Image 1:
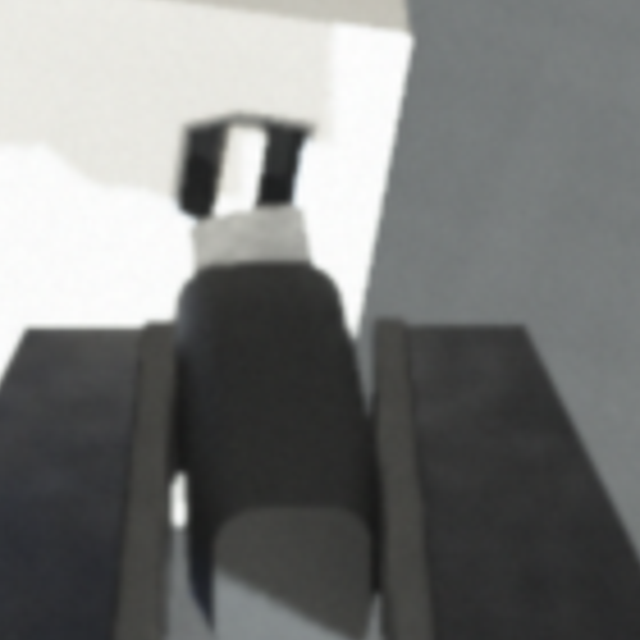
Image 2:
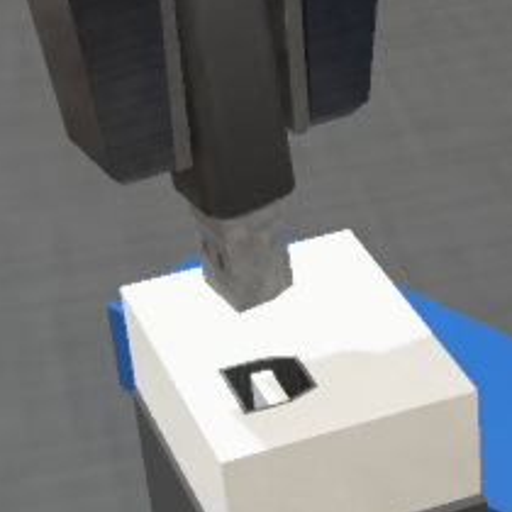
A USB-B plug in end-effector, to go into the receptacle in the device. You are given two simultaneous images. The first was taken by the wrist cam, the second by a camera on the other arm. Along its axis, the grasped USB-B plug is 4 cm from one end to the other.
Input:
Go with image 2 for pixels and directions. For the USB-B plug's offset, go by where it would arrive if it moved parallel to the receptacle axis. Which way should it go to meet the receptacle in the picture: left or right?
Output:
Right
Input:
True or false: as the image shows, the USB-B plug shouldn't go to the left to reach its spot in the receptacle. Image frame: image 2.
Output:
True
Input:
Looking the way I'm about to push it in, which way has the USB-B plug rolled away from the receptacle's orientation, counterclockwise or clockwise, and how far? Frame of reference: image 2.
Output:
Counterclockwise, 9°.
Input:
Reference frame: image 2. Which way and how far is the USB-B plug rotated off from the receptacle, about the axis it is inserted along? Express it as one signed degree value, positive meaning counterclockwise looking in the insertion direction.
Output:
+9°
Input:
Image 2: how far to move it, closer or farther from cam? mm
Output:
closer, 0.7 mm
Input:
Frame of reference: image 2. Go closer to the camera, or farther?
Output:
Closer.
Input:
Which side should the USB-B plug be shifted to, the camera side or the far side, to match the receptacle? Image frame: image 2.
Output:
The camera side, 0.7 mm.
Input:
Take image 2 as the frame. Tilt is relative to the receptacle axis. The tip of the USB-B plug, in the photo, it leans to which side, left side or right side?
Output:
right
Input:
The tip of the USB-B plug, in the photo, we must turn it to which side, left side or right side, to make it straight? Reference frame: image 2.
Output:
left
